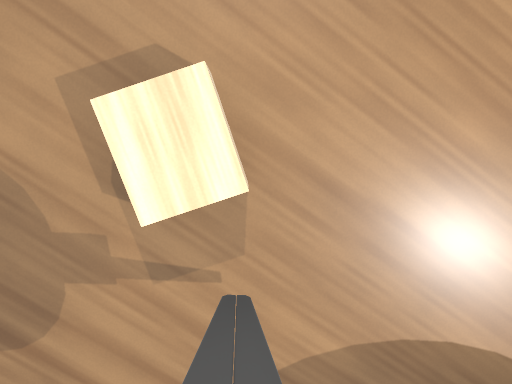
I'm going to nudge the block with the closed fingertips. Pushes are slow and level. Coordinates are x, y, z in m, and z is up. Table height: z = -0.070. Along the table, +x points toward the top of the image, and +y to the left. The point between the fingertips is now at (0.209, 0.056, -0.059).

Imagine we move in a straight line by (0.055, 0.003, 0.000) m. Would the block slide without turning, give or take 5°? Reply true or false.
false

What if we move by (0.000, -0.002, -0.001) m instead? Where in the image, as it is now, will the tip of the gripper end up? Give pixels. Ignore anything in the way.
(242, 297)

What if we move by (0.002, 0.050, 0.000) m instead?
(88, 295)
